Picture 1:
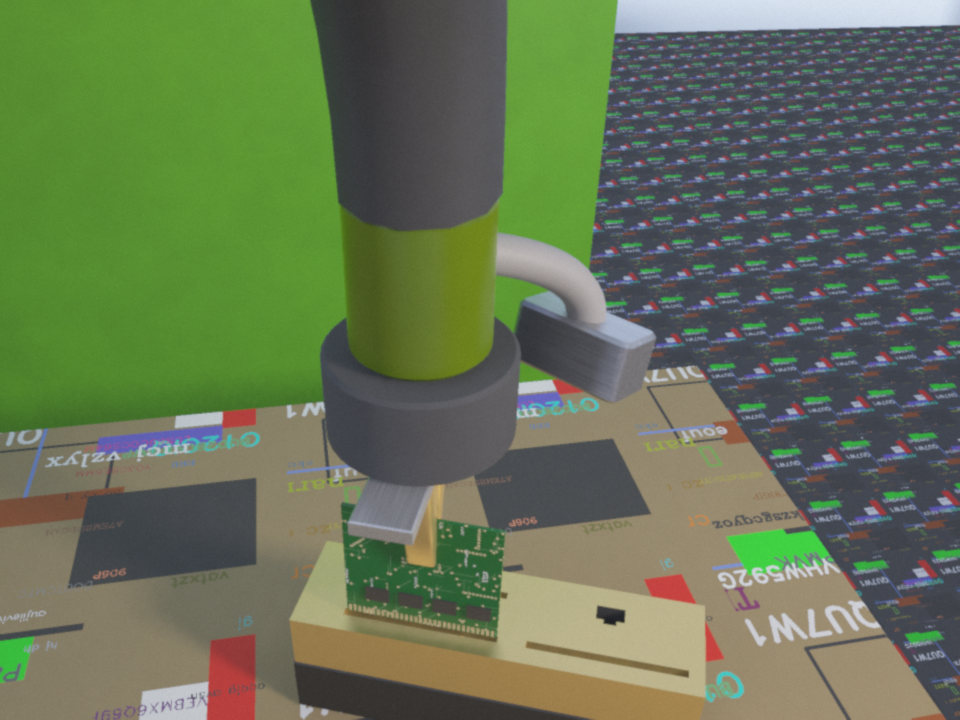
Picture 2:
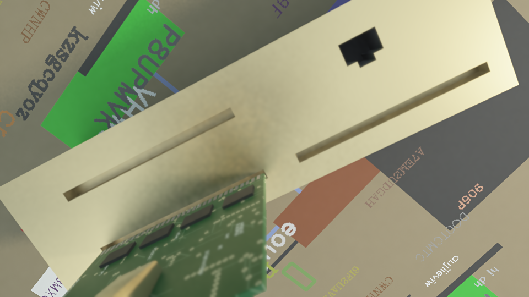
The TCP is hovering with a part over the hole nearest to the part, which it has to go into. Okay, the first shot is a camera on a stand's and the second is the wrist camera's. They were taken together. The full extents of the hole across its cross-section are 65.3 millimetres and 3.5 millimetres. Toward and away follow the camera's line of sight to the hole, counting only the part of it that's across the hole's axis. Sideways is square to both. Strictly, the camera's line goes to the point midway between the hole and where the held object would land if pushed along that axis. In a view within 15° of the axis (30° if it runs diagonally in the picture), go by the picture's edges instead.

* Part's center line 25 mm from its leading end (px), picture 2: (160, 253)
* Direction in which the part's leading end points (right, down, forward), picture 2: [0.00, -0.24, 0.97]
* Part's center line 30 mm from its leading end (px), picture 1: (422, 572)
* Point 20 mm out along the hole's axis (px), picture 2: (164, 243)
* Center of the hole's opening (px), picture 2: (181, 214)

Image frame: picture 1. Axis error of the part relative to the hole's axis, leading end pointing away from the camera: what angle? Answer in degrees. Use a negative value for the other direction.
0
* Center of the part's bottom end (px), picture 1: (421, 622)
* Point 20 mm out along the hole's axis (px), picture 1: (419, 591)
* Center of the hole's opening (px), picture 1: (419, 624)
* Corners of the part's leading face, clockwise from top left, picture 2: (105, 249), (260, 174), (263, 178), (107, 253)
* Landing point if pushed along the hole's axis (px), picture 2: (183, 212)
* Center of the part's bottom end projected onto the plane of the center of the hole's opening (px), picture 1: (421, 624)

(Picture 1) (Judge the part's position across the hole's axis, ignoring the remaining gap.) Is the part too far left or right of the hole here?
right

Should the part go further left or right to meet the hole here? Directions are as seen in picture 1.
left
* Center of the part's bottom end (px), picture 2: (182, 214)

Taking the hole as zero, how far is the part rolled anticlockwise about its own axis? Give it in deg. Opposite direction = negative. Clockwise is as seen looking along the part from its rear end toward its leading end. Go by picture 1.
0
